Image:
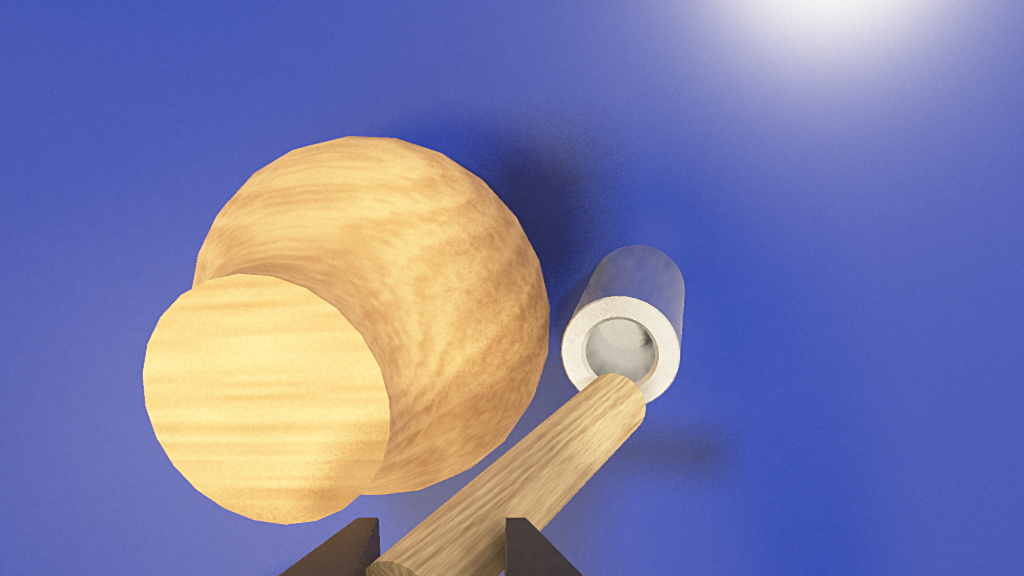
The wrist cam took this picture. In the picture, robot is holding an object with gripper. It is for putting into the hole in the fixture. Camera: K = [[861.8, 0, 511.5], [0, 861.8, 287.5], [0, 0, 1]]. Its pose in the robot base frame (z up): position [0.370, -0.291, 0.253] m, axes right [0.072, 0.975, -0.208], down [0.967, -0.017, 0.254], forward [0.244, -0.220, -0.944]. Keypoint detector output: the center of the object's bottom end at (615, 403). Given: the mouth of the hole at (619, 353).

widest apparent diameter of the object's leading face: 64 px
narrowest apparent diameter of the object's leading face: 54 px
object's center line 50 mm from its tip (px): (516, 496)
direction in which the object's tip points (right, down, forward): [0.47, -0.23, 0.85]
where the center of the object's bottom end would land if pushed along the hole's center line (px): (617, 394)
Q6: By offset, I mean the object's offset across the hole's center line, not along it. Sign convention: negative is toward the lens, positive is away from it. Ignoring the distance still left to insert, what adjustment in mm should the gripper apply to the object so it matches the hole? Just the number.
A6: -10
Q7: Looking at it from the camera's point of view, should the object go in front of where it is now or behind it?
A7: front
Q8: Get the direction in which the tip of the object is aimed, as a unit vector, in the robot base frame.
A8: [0.02, 0.27, -0.96]
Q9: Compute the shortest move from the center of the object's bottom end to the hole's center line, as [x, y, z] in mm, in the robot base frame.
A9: [-10.4, 0.9, 0.0]
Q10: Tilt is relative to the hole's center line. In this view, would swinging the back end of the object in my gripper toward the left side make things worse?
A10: Yes
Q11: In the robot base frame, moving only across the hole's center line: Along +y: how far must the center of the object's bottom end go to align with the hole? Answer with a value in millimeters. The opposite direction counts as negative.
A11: 1
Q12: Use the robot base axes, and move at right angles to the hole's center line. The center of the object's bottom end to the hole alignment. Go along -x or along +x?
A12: -x
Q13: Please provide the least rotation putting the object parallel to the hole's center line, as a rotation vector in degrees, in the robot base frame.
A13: [-16, 1, 0]
